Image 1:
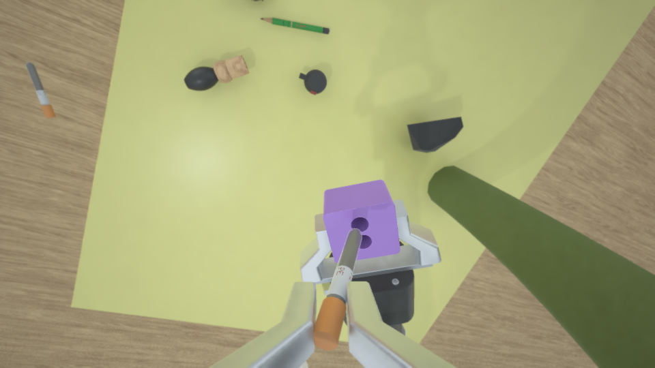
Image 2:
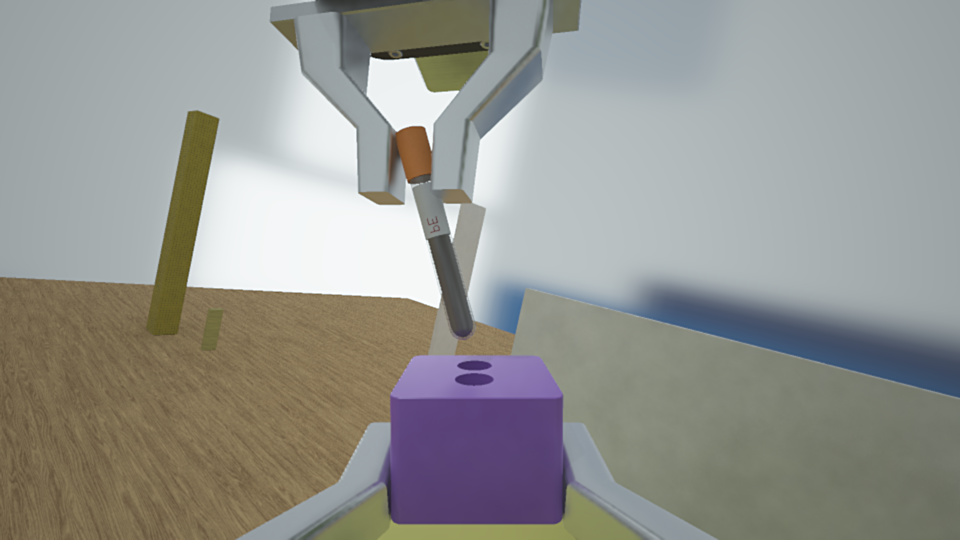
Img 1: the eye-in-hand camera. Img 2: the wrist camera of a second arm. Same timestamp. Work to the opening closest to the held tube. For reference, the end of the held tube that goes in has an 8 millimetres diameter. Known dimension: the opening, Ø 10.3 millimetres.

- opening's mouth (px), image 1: [359, 224]
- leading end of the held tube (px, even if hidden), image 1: [356, 231]
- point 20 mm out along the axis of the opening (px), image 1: [364, 247]
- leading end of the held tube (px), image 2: [465, 339]
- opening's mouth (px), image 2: [474, 365]
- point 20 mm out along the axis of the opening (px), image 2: [474, 298]
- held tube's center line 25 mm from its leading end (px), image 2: [444, 258]
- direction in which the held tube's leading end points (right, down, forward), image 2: [0.26, 0.97, -0.01]
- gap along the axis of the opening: 7.5 mm
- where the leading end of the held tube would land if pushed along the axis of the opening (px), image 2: [465, 364]
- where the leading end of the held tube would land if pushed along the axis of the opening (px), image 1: [355, 223]
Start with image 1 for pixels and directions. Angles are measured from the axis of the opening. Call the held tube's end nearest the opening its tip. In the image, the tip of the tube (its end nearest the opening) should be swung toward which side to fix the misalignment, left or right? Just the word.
left
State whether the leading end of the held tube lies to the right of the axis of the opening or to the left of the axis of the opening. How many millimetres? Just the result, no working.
2.6 mm left
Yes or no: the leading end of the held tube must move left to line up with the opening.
no
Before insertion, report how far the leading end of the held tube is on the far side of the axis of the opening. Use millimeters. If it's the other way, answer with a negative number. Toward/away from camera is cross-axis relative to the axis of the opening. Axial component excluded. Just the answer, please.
-1.3
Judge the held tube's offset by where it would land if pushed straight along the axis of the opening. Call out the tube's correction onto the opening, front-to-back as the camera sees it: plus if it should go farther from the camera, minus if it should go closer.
+1.3 mm
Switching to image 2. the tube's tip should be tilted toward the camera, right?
no
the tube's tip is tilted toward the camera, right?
yes
